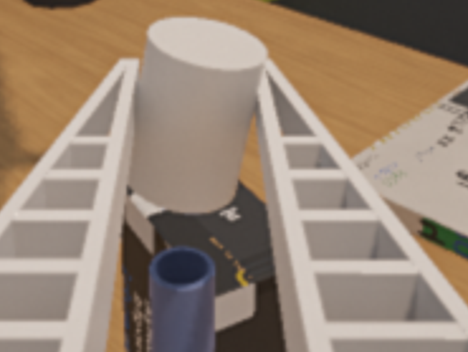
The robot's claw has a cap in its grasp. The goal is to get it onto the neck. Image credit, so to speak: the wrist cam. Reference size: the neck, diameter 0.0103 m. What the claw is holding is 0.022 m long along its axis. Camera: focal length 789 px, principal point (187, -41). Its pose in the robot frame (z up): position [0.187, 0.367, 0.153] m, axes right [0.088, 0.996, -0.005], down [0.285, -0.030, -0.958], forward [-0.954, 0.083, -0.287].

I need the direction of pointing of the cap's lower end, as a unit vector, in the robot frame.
[-0.02, -0.18, -0.98]

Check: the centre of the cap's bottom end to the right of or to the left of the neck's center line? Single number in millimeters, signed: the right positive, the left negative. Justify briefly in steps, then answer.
Lower end at (179, 179), neck at (182, 267)
Gap along the axis ≈ 17.2 mm
Pushed straight on, it lands at (180, 278)
Its miss has a component of 1.8 px to the left
Scale that way ≈ 6.47 px/mm
Offset = 1.8 / 6.47 = 0.3 mm
So: -0.3

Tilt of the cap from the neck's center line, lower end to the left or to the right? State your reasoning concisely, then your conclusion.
Lower end at (179, 179)
20 mm back along its center line: (204, 56)
If it were straight, that would be at (178, 53)
The difference has a component of 26.5 px to the right
At about 7.17 px/mm, that's 26.5 / 7.17 = 3.7 mm
Its upper end leans asin(3.7 / 20) = 11° that way, so its lower end points to the left
So: left

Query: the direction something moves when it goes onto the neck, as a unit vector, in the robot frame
[0.00, 0.00, -1.00]

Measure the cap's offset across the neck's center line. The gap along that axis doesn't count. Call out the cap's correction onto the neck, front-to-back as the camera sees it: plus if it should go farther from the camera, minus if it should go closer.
+2.6 mm

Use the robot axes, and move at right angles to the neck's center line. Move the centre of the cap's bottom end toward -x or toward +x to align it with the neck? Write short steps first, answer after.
Move to the right ≈ 0.3 mm, along [0.08, 1.00, 0.00]
Move away from the viewer ≈ 2.6 mm, along [-1.00, 0.08, 0.00]
x: 0.3 × 0.08 + 2.6 × -1.0 = -2.6 mm
So: -x

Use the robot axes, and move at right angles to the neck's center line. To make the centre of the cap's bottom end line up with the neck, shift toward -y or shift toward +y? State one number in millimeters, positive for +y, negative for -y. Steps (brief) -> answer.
Move to the right ≈ 0.3 mm, along [0.08, 1.00, 0.00]
Move away from the viewer ≈ 2.6 mm, along [-1.00, 0.08, 0.00]
y: 0.3 × 1.0 + 2.6 × 0.08 = 0.5 mm
So: 0.5

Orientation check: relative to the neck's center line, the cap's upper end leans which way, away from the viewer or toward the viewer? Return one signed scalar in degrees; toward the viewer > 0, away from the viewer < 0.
1
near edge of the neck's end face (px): (182, 289)
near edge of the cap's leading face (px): (179, 213)
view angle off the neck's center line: 52 degrees
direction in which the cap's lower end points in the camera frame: [-0.18, 0.94, 0.29]
